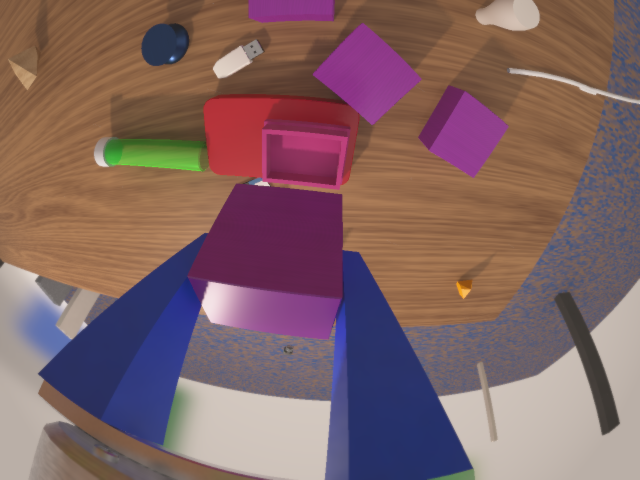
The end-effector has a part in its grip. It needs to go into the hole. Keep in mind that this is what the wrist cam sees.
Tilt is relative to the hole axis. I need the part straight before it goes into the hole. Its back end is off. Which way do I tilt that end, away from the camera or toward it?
Toward the camera.
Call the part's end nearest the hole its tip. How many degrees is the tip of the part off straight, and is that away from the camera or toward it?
3°, toward the camera
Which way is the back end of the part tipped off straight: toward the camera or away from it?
The back end is tipped away from the camera.
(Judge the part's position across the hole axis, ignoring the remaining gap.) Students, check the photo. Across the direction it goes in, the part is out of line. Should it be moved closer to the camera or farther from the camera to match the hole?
Farther
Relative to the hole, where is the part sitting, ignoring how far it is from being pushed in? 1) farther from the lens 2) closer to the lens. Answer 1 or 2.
2
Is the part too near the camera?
Yes
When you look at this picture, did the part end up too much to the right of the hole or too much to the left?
right
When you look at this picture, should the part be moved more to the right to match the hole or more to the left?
left
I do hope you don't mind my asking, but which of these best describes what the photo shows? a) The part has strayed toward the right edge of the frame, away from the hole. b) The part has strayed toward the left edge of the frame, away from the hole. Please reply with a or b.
a
